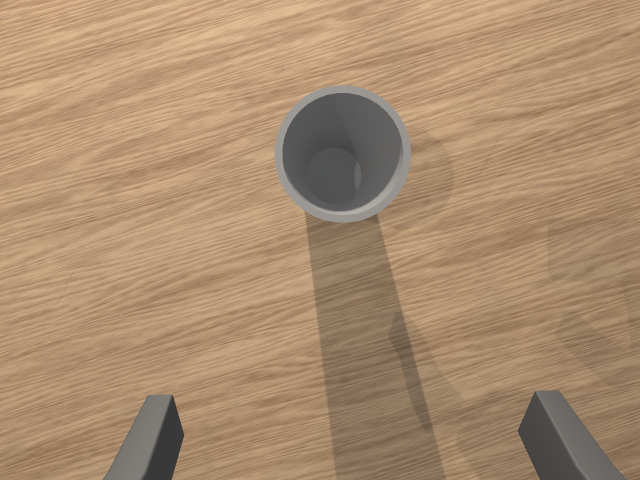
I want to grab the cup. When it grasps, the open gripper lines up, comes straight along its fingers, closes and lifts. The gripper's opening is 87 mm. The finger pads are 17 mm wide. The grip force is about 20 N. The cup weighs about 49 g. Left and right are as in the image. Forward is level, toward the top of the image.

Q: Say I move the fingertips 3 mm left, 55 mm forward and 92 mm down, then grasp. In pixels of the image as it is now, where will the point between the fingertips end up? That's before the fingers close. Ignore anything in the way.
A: (328, 207)

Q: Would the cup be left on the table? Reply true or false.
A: true

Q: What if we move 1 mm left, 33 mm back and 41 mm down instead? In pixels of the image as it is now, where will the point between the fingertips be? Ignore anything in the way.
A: (338, 451)

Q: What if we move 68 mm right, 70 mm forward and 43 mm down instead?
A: (533, 160)

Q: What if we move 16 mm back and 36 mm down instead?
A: (342, 411)

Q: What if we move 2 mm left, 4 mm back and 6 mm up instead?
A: (349, 441)

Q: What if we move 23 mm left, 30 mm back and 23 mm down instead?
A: (271, 477)

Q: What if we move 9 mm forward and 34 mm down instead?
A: (343, 339)

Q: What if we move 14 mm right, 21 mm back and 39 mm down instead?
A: (382, 420)

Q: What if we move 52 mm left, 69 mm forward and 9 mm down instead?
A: (155, 143)
